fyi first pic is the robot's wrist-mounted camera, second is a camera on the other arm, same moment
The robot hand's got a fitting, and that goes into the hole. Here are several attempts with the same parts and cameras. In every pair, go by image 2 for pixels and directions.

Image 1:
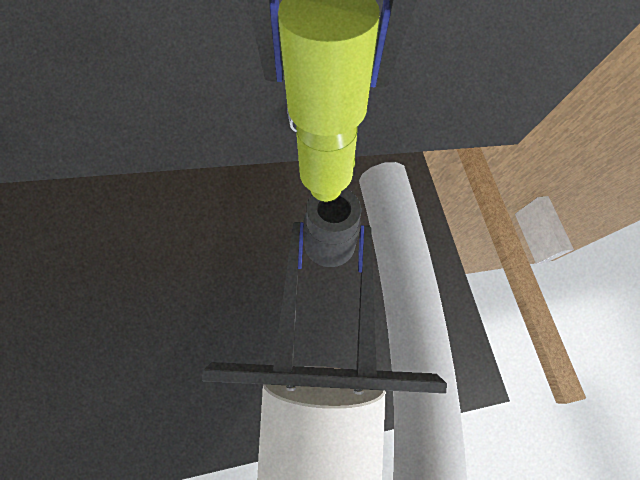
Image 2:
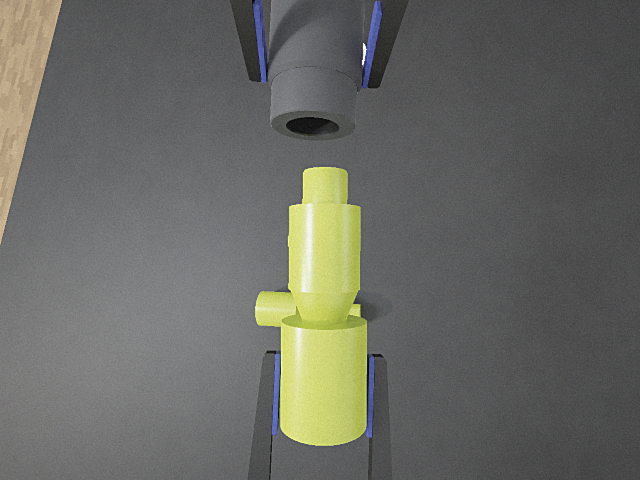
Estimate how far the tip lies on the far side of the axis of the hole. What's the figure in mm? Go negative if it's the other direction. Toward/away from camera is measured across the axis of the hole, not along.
+1.6
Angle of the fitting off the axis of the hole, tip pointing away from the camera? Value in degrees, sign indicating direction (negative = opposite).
-1.4

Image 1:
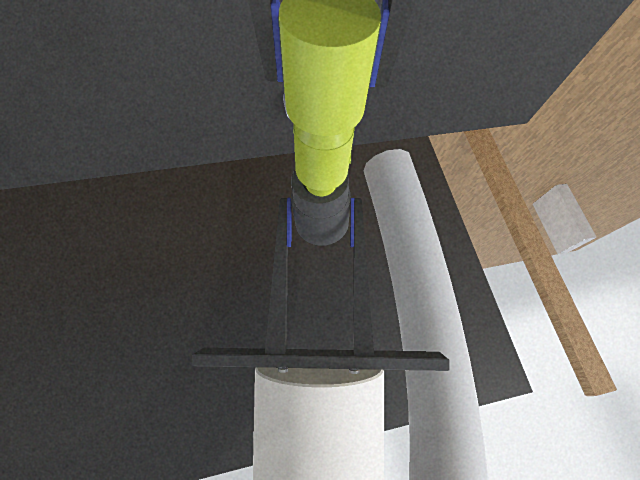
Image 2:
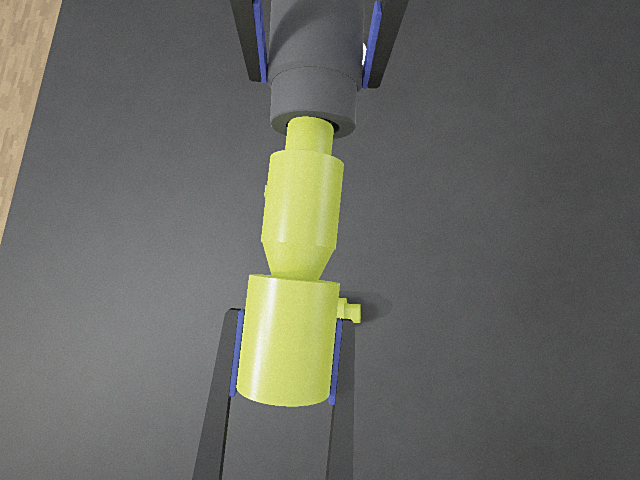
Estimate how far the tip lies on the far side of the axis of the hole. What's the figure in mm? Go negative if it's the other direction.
-3.0
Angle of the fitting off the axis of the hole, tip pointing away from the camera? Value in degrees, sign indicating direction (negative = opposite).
+1.7
